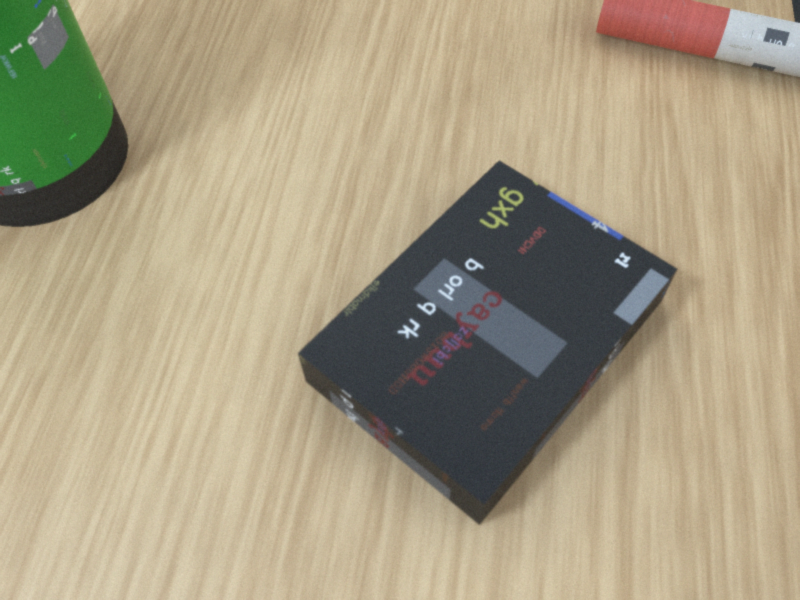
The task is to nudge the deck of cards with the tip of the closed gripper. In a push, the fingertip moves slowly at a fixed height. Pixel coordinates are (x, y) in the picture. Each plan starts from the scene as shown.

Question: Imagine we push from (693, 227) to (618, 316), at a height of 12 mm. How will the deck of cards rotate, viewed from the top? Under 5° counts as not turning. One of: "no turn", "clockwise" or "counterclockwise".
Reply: clockwise

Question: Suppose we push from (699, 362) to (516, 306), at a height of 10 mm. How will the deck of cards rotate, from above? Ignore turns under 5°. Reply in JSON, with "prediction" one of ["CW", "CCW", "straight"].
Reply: {"prediction": "CCW"}

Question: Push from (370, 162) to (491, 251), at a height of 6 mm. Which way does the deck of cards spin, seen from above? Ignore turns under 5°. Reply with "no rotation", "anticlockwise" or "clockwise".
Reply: clockwise

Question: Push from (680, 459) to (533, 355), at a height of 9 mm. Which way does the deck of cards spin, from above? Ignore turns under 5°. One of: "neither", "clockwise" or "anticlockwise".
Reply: neither

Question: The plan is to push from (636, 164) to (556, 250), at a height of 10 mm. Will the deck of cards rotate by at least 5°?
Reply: No

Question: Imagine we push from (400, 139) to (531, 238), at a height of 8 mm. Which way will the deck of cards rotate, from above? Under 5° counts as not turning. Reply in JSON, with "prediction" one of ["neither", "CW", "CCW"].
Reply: {"prediction": "CW"}

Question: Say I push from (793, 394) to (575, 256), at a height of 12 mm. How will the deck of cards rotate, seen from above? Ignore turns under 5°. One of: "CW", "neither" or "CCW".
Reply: CCW

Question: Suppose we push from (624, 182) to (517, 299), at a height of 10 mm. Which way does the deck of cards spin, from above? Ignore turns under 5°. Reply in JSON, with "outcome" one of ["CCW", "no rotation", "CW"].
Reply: {"outcome": "no rotation"}

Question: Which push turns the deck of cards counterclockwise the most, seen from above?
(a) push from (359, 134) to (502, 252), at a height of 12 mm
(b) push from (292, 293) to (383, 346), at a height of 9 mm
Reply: (b)

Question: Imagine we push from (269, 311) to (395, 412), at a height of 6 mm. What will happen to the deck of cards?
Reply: It slides, and turns counterclockwise by about 25° (seen from above).

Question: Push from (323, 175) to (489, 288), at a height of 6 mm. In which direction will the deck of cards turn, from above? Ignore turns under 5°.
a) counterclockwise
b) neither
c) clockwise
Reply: c
